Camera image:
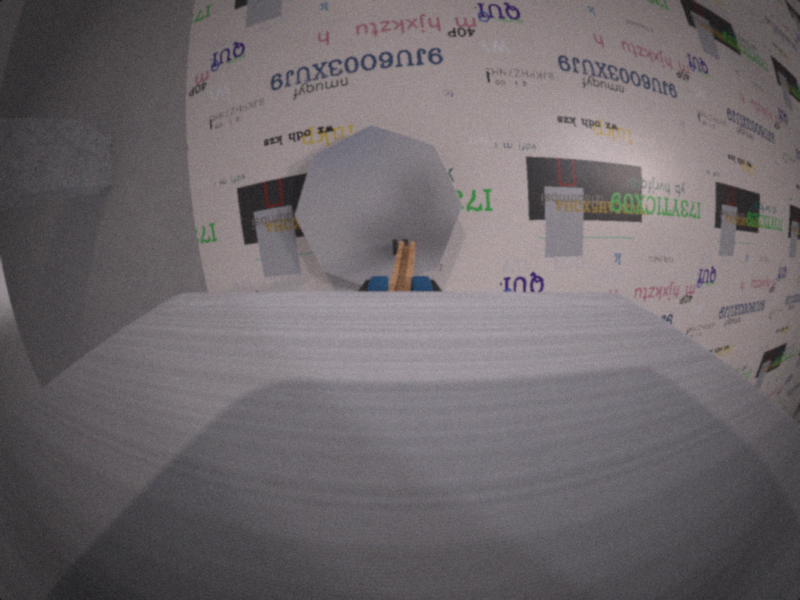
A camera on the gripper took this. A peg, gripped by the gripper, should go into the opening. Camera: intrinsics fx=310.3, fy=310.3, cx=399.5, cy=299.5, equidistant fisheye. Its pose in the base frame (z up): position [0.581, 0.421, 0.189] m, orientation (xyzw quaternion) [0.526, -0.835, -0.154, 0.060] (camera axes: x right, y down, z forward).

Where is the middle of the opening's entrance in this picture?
(400, 247)
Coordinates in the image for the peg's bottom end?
(407, 248)
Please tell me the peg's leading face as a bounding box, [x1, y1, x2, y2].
[399, 241, 415, 255]
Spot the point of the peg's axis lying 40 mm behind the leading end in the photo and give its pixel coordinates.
(402, 281)
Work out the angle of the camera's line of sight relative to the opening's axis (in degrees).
9.6°
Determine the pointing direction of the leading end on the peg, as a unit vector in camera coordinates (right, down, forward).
[0.08, -0.49, 0.87]
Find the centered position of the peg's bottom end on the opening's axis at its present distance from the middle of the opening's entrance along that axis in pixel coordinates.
(399, 249)
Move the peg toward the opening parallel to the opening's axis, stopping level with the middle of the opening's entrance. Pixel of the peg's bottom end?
(408, 245)
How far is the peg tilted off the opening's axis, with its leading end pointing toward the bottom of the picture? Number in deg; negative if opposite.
-10.7
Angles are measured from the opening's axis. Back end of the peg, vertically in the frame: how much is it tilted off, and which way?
10.7°, down
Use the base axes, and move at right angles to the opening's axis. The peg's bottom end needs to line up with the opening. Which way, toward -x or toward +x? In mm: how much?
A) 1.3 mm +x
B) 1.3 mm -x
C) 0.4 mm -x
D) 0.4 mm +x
A
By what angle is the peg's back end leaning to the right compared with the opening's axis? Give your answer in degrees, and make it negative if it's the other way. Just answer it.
-0.8
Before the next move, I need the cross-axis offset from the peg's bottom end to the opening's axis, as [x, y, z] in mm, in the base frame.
[1.3, 4.3, 0.0]
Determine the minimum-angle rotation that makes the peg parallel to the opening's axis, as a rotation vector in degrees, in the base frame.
[5, 9, 0]
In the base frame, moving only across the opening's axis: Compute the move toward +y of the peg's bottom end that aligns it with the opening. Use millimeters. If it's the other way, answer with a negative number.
4.3
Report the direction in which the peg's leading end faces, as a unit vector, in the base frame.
[0.16, -0.10, -0.98]
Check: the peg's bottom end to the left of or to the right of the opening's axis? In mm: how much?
right, 4.4 mm
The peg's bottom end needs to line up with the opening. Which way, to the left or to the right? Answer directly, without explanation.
left
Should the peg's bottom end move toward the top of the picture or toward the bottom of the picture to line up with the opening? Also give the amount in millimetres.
down, 0.8 mm
